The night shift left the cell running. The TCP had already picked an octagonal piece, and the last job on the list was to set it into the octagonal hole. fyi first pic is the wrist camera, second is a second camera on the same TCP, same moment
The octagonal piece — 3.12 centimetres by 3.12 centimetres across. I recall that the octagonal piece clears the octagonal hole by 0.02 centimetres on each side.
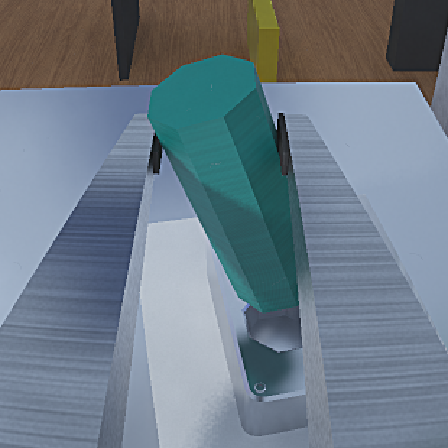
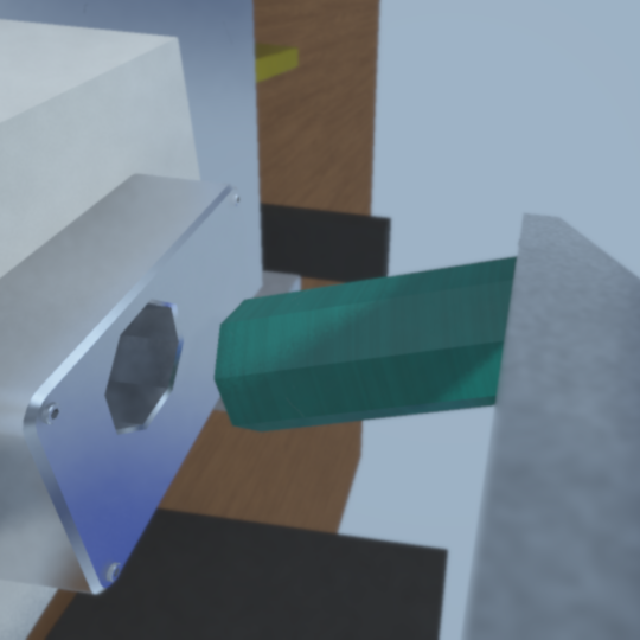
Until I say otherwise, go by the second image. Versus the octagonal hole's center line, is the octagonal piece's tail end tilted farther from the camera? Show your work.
If it were straight, the octagonal piece would be seen about 71° from end-on
It's seen about 59° from end-on
Its tail end leans 71 - 59 = 12° closer to the camera, so its tip points farther from the camera
=> No

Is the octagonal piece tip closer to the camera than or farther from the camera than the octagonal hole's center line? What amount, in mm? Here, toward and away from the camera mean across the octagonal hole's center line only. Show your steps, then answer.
The second image: tip at [252, 364], octagonal hole at [148, 365]
The first image: tip at [277, 276], octagonal hole at [284, 316]
Let g be the gap along the axis, d the offset away from the second image's camera, and s the offset downward in the second image
s ≈ -3.3 mm
In the second image it looks 23.6 mm out along the axis: 0.89 g + 0.46 d = 23.6
In the first image it looks -5.0 mm across the axis (right is positive): 0.43 d + 0.9 s = -5.0
Solving: g = 29.0 mm, d = -4.7 mm
=> Closer, 4.7 mm

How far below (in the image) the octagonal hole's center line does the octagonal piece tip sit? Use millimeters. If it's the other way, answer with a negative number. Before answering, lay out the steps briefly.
Tip at [252, 364], octagonal hole at [148, 365]
Gap along the axis ≈ 29.0 mm
Pushed straight in, it lands at [143, 350]
Its miss has a component of 13.5 px up in the image
Scale that way ≈ 4.04 px/mm
Offset = 13.5 / 4.04 = 3.3 mm
=> -3.3

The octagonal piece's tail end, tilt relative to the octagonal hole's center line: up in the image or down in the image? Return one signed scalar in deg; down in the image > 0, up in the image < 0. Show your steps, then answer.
Tip at [252, 364]
50 mm back along its center line: [440, 339]
If it were straight, that would be at [446, 389]
The difference has a component of 47.2 px up in the image
At about 4.19 px/mm, that's 47.2 / 4.19 = 11.3 mm
Its tail end leans asin(11.3 / 50) = 13° that way, so its tip points down in the image
=> -13
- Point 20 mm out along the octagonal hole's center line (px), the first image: [289, 287]
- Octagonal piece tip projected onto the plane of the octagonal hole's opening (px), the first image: [271, 320]

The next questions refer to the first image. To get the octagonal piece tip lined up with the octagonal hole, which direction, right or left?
Right
